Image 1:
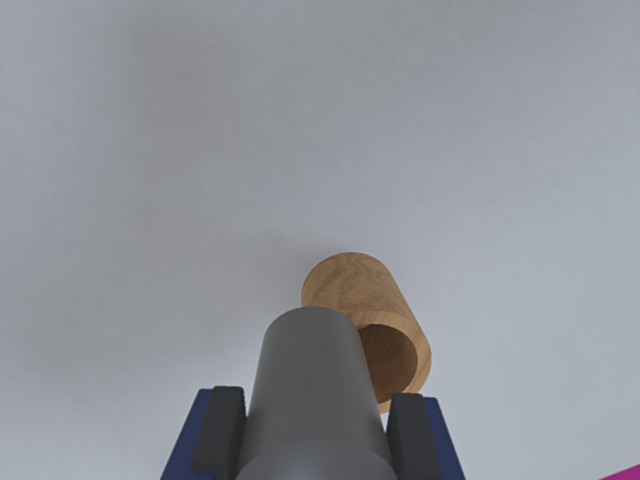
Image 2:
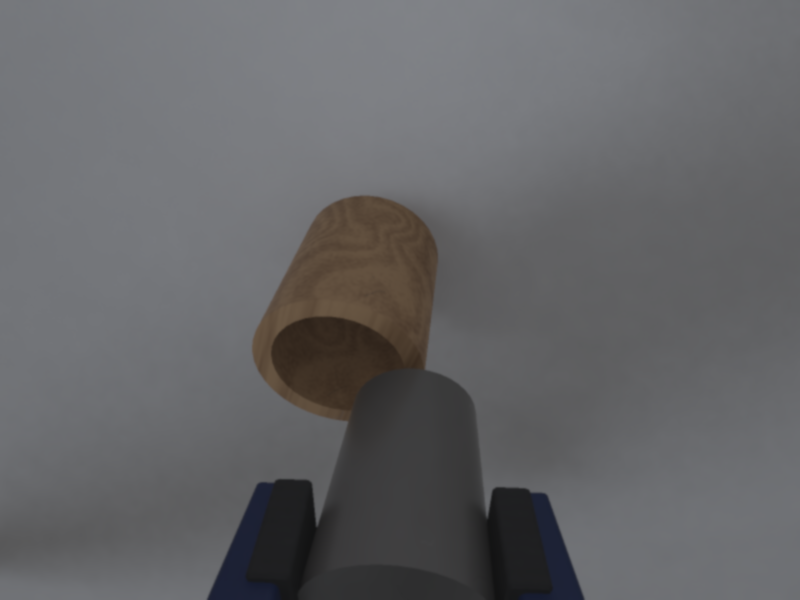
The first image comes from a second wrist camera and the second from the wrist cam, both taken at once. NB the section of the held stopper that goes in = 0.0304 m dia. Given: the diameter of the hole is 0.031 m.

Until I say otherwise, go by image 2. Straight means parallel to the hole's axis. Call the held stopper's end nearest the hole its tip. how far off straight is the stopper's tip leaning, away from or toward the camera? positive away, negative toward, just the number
+5°

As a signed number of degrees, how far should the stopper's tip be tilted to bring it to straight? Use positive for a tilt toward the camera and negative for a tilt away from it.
+5°

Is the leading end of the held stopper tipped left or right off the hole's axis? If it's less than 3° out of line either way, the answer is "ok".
ok

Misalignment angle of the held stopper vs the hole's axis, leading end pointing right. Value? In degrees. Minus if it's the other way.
-1

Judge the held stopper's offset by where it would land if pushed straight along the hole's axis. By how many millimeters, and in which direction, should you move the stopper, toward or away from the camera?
7.1 mm toward the camera
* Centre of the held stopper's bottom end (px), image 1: [311, 346]
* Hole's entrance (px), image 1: [368, 366]
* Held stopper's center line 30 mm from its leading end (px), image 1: [314, 437]
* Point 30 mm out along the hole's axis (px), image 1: [392, 447]
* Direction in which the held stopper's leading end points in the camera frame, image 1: [-0.04, -0.43, 0.90]
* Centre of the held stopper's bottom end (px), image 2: [414, 414]
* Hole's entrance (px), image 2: [337, 367]
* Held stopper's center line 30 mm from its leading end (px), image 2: [402, 538]
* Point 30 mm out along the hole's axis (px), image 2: [300, 489]
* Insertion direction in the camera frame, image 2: [0.12, -0.63, 0.76]
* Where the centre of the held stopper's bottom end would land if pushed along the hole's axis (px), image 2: [415, 403]
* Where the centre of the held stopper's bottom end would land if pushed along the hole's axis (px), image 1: [311, 340]
